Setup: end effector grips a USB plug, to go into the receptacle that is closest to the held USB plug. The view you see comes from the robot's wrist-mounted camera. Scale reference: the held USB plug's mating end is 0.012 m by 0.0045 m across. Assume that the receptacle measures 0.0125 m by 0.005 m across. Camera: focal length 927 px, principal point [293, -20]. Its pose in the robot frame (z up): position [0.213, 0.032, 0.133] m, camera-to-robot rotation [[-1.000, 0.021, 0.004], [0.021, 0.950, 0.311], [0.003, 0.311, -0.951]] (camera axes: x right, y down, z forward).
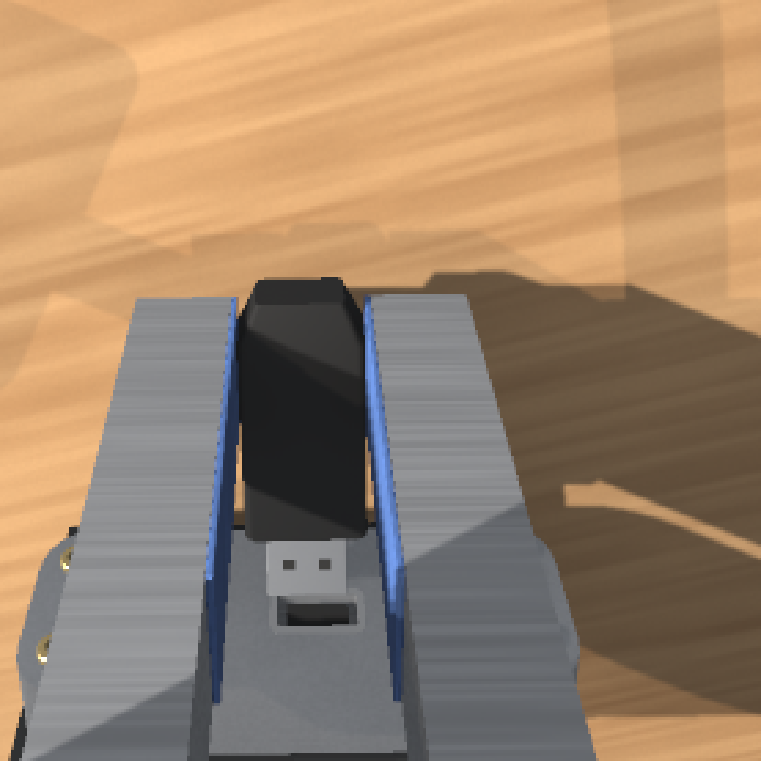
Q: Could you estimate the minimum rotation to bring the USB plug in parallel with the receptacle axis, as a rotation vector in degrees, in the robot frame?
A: [-5, 0, -1]
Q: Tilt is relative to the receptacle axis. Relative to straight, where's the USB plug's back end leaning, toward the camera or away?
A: It's leaning away from the camera.
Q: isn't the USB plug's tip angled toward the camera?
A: yes
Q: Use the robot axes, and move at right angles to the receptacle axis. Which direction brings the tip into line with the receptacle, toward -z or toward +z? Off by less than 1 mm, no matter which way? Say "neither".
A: neither
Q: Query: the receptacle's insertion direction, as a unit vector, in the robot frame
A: [0.01, 1.00, 0.00]
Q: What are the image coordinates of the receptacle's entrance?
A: [317, 610]
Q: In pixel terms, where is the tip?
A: [307, 583]
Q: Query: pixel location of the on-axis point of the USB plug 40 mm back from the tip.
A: [301, 351]
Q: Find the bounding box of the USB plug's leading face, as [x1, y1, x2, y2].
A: [267, 570, 348, 597]
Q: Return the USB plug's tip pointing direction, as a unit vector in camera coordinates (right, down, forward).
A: [0.03, 0.97, 0.23]
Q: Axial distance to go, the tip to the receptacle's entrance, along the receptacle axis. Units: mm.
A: 5.6 mm
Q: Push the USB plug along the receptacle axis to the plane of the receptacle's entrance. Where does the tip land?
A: [308, 610]
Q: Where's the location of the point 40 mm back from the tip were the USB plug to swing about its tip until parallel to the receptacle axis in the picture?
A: [304, 367]
